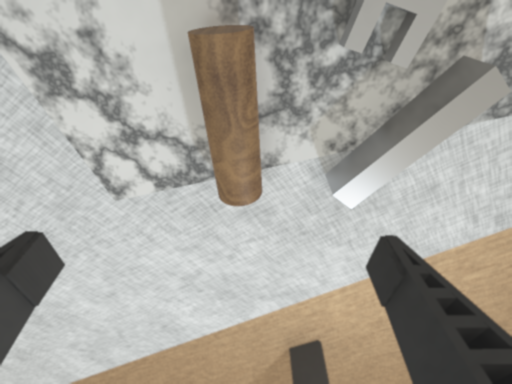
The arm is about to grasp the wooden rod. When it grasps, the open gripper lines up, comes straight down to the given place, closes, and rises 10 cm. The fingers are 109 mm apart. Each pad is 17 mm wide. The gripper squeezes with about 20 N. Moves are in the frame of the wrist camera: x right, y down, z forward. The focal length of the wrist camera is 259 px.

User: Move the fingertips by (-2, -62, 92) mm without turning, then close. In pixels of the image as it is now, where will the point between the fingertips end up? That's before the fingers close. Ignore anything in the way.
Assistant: (234, 132)

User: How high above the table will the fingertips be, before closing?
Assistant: 33 mm

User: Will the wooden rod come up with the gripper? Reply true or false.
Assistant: false

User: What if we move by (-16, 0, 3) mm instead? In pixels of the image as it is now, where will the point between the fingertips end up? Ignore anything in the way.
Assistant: (175, 248)

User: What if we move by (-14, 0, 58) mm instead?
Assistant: (207, 227)
